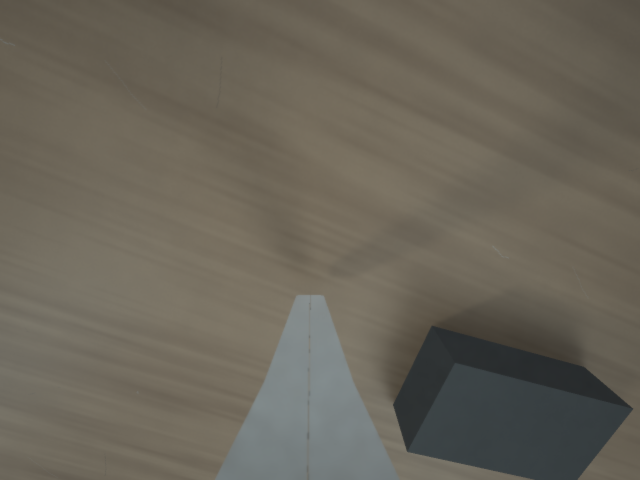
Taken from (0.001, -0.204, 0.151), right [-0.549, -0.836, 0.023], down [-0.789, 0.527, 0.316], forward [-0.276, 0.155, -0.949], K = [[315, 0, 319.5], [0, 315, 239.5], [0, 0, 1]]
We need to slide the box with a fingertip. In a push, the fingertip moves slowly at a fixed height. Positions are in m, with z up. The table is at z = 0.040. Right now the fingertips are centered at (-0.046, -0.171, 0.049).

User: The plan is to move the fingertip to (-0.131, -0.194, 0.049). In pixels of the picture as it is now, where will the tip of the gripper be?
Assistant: (464, 419)

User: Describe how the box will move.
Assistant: It slides, and turns counterclockwise by about 20° (seen from above).
